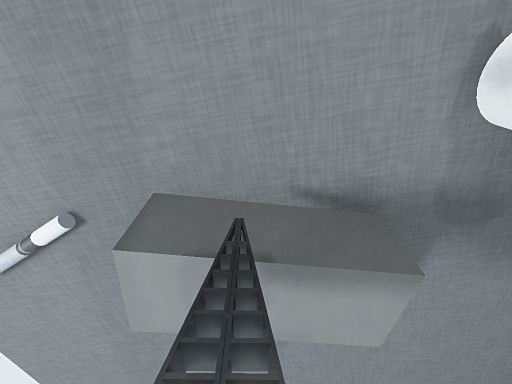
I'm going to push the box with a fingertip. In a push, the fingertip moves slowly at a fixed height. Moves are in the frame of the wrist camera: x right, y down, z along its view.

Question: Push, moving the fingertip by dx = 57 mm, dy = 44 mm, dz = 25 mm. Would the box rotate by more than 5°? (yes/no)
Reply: yes

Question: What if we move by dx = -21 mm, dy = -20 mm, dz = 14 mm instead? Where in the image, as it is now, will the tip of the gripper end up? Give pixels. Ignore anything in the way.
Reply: [212, 191]

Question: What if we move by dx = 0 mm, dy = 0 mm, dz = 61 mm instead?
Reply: [243, 213]
